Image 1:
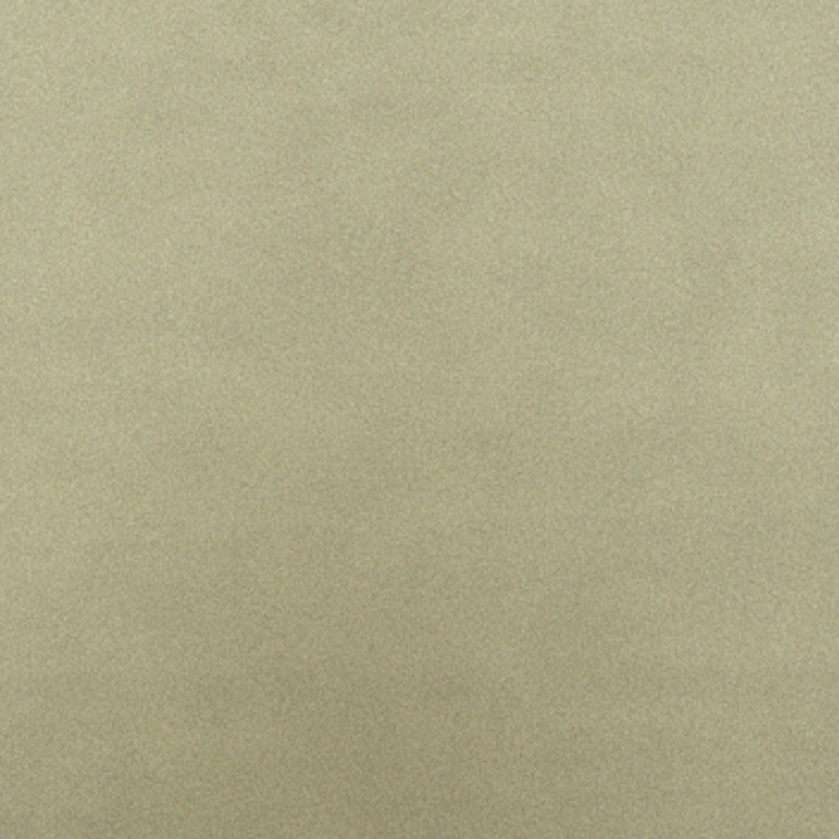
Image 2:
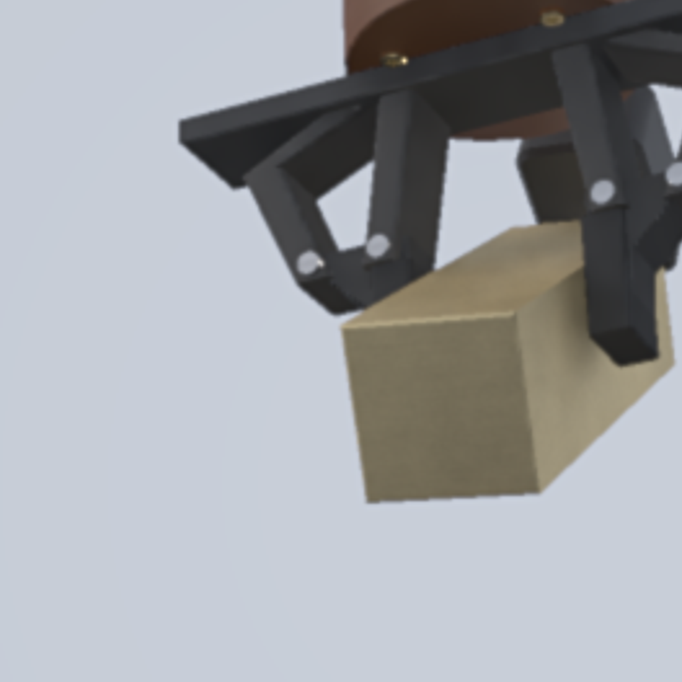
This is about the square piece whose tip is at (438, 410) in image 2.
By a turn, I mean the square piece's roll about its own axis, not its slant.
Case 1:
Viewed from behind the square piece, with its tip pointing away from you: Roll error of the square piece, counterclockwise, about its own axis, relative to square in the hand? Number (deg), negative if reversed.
8
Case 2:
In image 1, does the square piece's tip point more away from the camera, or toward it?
Away
